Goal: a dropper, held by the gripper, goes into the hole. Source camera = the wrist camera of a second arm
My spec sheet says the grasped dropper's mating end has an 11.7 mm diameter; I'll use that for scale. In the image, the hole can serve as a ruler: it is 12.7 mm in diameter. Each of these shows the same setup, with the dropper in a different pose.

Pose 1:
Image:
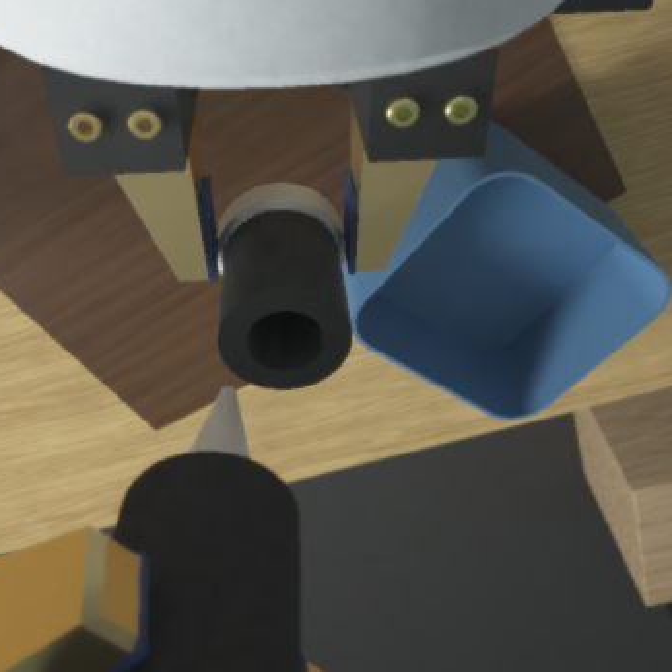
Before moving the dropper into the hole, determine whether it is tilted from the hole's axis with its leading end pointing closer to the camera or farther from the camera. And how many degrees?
Farther, 7°
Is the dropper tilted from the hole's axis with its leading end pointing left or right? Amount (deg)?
Right, 3°
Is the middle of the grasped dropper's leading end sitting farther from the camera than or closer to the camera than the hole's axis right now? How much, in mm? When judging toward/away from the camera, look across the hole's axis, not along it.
0 mm
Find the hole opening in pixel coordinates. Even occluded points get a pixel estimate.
(285, 341)
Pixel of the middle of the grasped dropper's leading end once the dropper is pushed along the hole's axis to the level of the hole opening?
(231, 339)
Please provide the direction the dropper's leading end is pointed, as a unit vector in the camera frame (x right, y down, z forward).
[-0.01, -0.40, 0.92]
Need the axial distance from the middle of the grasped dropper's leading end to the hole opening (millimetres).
11 mm

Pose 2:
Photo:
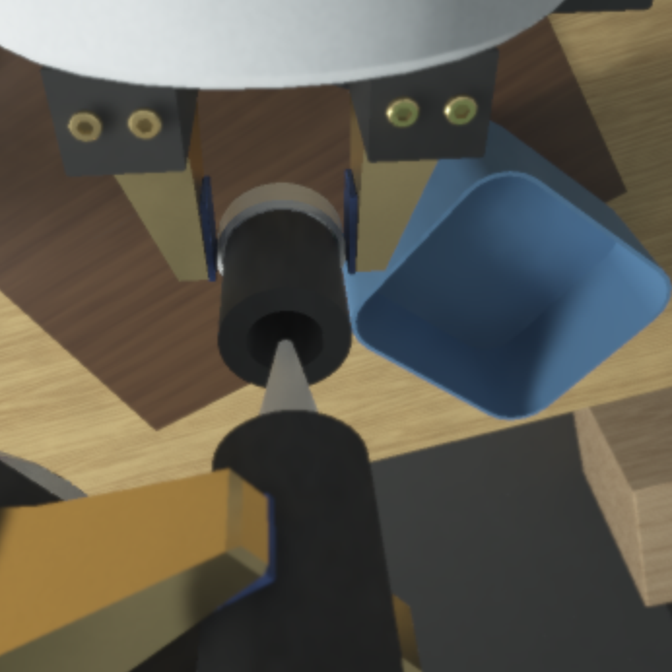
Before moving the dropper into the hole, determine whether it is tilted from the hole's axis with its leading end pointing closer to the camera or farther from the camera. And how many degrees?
0°
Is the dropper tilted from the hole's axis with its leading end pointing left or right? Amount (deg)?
0°
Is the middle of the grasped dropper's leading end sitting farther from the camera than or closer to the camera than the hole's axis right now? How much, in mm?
0 mm
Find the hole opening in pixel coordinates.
(285, 341)
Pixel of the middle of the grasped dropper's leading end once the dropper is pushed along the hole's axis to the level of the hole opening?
(285, 341)
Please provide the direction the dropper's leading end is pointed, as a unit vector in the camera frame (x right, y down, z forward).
[-0.05, -0.51, 0.86]
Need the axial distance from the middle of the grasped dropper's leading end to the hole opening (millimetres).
1 mm

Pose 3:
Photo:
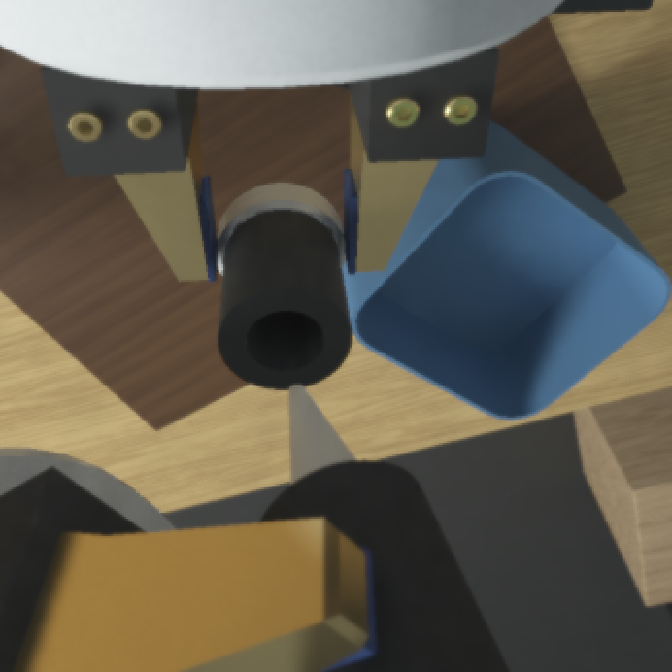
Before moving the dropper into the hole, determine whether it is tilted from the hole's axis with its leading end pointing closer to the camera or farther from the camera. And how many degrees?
Farther, 2°
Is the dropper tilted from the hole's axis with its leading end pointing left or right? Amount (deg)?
Left, 11°
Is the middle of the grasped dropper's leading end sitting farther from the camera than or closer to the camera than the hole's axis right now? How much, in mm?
Closer, 1 mm
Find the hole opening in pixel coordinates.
(285, 341)
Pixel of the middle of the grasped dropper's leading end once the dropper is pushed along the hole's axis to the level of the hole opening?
(292, 336)
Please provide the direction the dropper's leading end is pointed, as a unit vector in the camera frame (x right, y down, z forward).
[-0.24, -0.46, 0.85]
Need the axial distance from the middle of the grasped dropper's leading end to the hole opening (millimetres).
12 mm

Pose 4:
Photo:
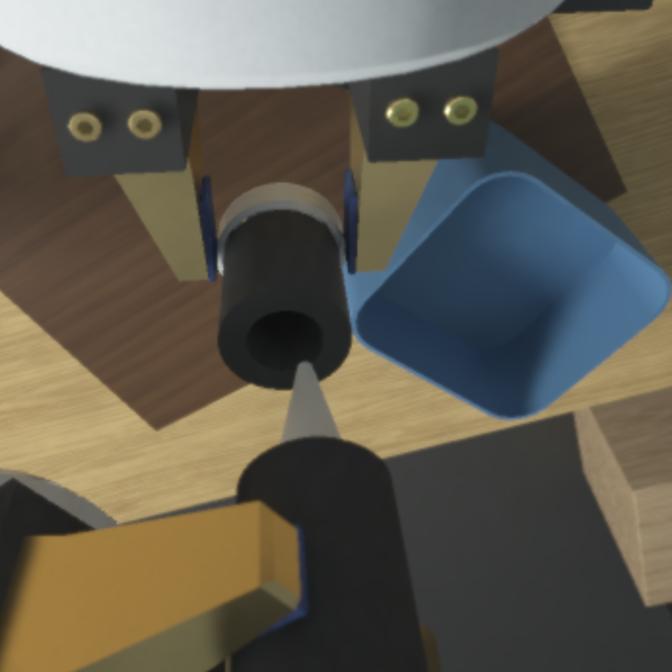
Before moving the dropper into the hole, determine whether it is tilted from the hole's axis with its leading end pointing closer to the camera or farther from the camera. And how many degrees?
0°
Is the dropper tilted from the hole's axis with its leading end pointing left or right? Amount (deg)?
0°
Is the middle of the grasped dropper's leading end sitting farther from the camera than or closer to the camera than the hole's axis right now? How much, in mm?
Farther, 4 mm
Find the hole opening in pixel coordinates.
(285, 341)
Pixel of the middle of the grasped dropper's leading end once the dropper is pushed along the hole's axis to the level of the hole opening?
(304, 356)
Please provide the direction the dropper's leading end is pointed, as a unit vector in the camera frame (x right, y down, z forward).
[-0.05, -0.51, 0.86]
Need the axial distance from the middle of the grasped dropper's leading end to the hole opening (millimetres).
2 mm

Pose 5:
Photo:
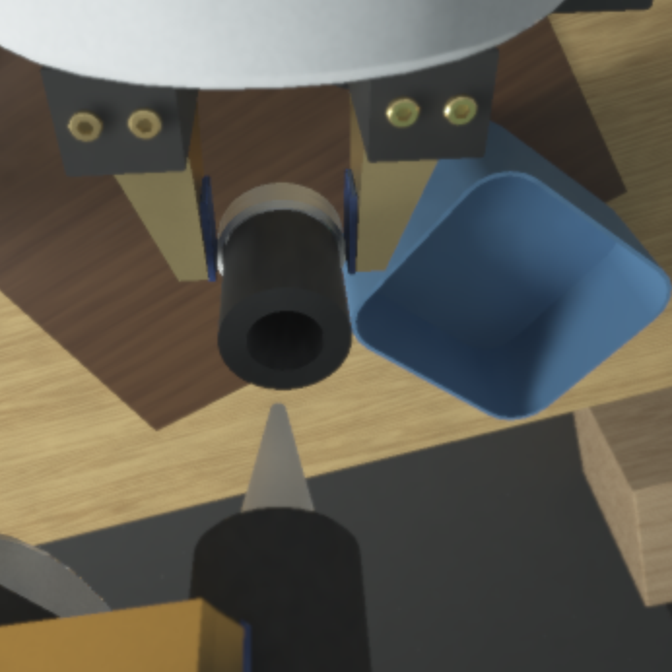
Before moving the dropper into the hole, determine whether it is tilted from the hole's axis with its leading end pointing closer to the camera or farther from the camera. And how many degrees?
Closer, 4°
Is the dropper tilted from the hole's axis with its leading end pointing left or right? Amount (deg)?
Right, 2°
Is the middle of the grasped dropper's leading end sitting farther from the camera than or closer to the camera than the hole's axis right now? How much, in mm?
Farther, 4 mm
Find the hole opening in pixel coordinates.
(285, 341)
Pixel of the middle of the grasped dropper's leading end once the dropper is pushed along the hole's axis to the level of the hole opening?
(276, 360)
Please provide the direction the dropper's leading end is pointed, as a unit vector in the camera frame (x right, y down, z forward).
[-0.02, -0.57, 0.82]
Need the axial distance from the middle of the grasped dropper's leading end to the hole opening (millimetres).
10 mm

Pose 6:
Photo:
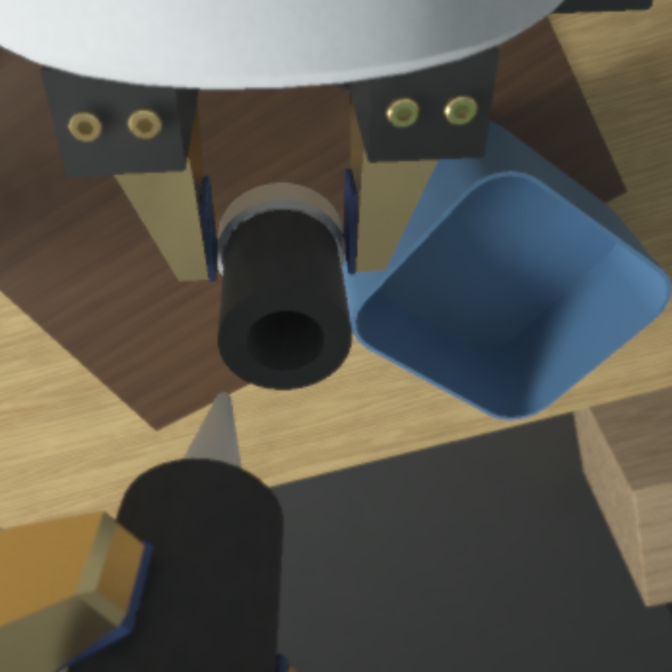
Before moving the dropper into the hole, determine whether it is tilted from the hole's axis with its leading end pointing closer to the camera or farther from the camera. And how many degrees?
Farther, 6°
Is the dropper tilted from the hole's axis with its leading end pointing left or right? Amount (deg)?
Right, 4°
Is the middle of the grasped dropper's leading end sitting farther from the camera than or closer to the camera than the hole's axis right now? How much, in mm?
Farther, 6 mm
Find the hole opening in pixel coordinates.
(285, 341)
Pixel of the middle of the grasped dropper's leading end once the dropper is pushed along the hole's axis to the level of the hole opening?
(225, 367)
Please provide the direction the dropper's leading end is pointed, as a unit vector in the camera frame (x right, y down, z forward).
[0.02, -0.42, 0.91]
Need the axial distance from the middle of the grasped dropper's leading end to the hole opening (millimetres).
7 mm
